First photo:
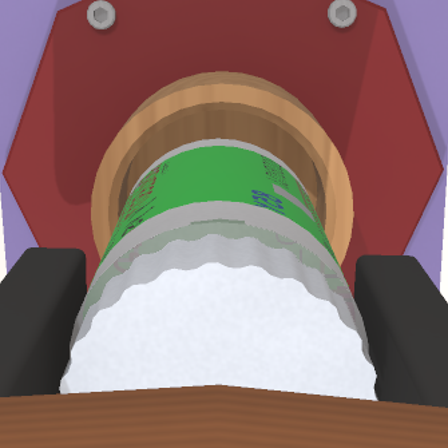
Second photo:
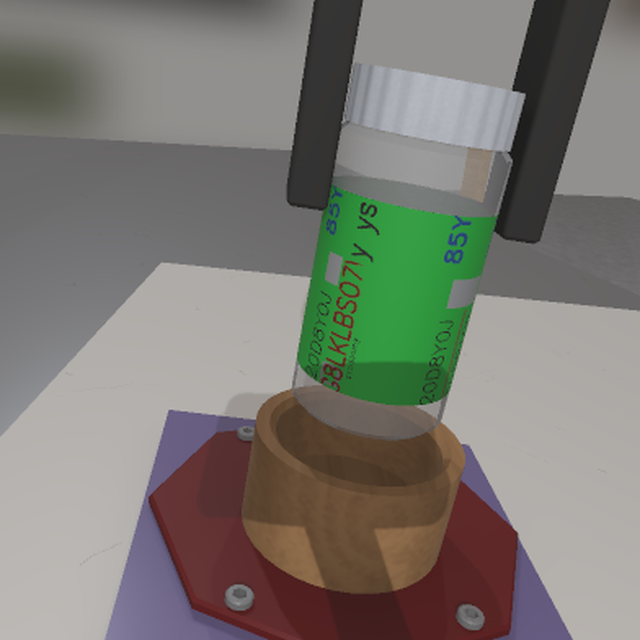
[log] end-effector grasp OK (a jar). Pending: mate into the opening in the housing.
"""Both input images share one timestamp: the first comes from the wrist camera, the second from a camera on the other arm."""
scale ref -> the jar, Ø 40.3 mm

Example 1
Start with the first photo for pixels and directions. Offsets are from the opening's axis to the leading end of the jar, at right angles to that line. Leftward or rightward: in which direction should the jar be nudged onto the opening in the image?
Rightward
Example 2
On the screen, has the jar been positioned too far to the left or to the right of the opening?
It has been positioned too far to the left.
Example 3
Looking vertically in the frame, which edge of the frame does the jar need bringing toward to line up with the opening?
The top edge
